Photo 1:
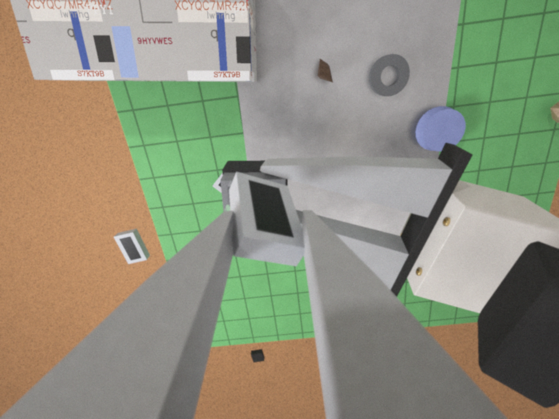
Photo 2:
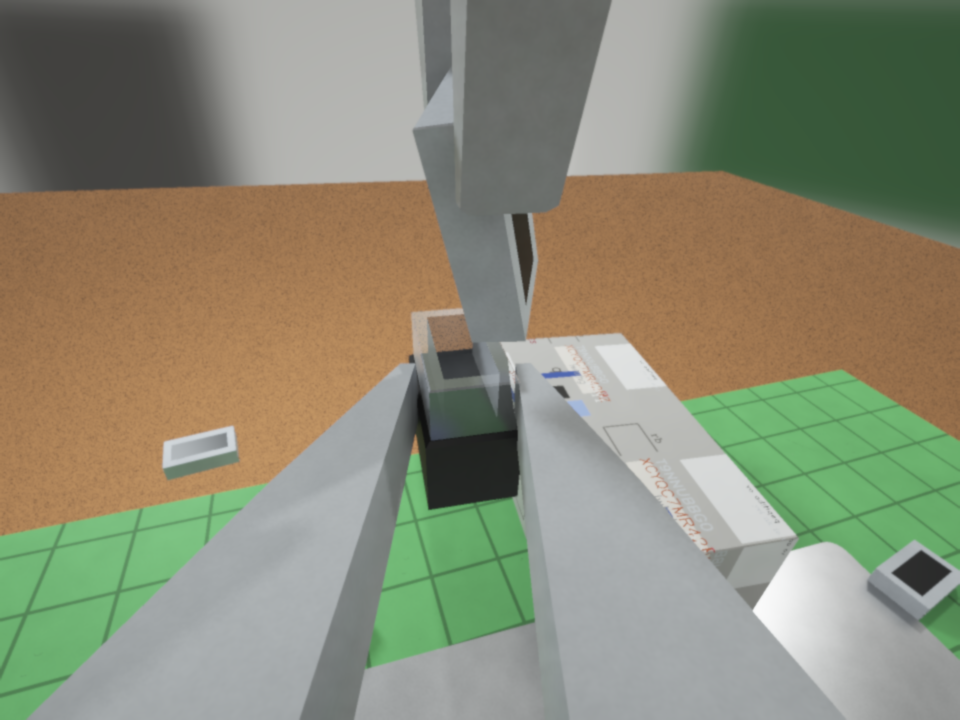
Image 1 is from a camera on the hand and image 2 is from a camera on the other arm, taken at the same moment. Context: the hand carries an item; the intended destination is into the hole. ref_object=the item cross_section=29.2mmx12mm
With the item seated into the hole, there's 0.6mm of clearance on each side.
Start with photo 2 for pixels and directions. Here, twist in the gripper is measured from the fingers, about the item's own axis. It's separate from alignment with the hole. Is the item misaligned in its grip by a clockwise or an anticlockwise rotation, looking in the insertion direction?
Clockwise
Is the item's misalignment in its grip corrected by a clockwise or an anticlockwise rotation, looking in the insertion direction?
Anticlockwise
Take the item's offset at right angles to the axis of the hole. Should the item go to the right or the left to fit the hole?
It should go to the left.
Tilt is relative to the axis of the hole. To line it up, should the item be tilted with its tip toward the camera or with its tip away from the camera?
Tilt it 13.1° with its tip toward the camera.
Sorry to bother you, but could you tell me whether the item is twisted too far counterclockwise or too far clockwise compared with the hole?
Clockwise
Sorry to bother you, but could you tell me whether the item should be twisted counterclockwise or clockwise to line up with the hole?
Counterclockwise
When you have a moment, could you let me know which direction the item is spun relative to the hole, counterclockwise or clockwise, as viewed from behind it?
Clockwise
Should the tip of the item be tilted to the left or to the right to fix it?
The tip should be tilted to the left.
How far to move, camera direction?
1 mm away from the camera.
